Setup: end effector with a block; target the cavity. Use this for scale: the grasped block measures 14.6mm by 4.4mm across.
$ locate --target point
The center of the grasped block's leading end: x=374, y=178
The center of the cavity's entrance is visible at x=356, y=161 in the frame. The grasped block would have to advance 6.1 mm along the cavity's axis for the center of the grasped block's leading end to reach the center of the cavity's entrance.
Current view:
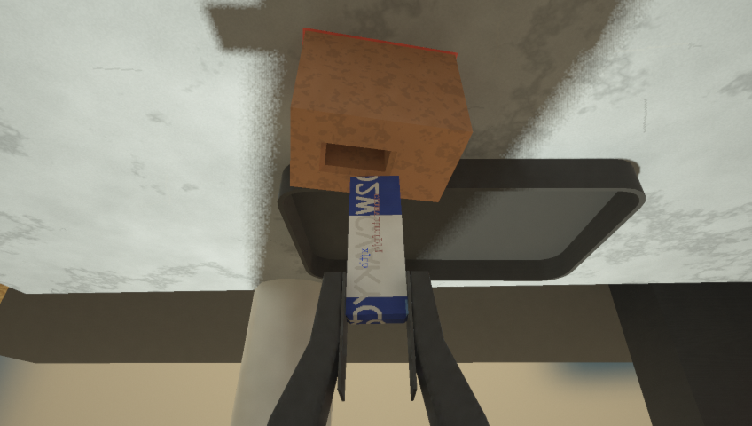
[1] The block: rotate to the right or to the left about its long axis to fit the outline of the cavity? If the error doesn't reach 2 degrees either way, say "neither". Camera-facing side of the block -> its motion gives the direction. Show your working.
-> Across its leading end, its midline runs from x=353, y=179 to x=395, y=178
Matched to the cavity, that would run from x=354, y=176 to x=394, y=181
So it's rolled about 11° to the left
=> right
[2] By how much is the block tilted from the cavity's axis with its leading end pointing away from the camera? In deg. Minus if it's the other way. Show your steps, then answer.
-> Leading end at x=374, y=178
30 mm back along its center line: x=376, y=265
If it were straight, that would be at x=375, y=265
The difference has a component of 0.2 px nearer to the camera
At about 1.9 px/mm, that's 0.2 / 1.9 = 0.1 mm
Its rear end leans asin(0.1 / 30) = 0° that way
=> 0
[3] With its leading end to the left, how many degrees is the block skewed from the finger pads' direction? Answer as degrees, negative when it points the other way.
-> 0
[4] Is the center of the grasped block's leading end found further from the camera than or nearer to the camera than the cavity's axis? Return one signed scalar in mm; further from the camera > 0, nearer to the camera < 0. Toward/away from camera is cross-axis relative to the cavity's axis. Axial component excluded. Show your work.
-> Leading end at x=374, y=178, cavity at x=356, y=161
Gap along the axis ≈ 6.1 mm
Pushed straight in, it lands at x=374, y=164
Its miss has a component of 2.3 px further from the camera
Scale that way ≈ 2.24 px/mm
Offset = 2.3 / 2.24 = 1.0 mm
=> 1.0
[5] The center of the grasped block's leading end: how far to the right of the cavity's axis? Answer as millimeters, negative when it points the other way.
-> 5.5
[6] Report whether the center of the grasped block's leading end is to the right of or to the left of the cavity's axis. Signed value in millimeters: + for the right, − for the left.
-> 5.5
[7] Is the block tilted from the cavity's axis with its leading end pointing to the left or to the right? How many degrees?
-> 0 degrees
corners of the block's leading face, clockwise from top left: x=353, y=176, x=395, y=175, x=395, y=181, x=354, y=181
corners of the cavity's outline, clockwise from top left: x=326, y=146, x=391, y=154, x=385, y=175, x=324, y=168
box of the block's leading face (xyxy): [353, 175, 395, 181]
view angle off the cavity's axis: 46 degrees
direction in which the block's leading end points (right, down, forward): [-0.01, -0.80, 0.60]
